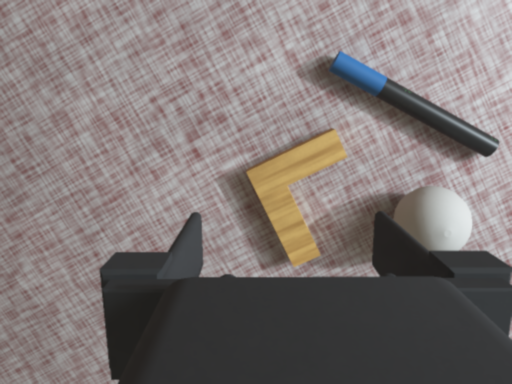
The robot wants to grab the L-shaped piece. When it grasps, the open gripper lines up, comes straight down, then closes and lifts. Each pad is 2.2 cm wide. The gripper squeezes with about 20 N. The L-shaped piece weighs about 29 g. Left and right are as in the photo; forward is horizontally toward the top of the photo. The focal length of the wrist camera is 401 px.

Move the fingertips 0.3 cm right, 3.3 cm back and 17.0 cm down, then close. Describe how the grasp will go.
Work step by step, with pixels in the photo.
Open fingertips: (236, 209) and (315, 208)
Their height above the table: 0.9 cm
Way in: clear.
The fingers overlap it by 0.5 cm from their tips.
Width at the pads: 3.2 cm
Once gripped, the pads press on it head-on.
Weight: about 29 g
Center of mass: (293, 192), 1.6 cm horizontally from the middle of where it's gripped
The pads can hold that.
Answer: It's held firmly, and lifts cleanly.

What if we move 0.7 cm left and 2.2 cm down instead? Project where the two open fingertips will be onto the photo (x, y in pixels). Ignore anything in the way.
(194, 222) and (342, 221)

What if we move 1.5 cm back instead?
(204, 276) and (369, 275)
